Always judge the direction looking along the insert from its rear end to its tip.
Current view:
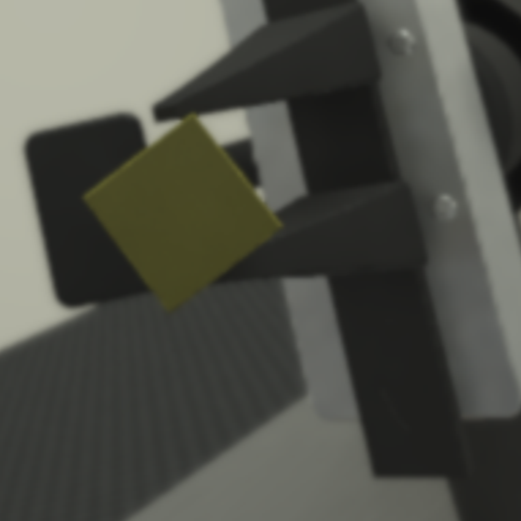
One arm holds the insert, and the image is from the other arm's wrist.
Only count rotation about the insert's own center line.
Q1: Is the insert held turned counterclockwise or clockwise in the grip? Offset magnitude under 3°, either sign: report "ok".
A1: clockwise
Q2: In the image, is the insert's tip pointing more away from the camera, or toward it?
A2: toward
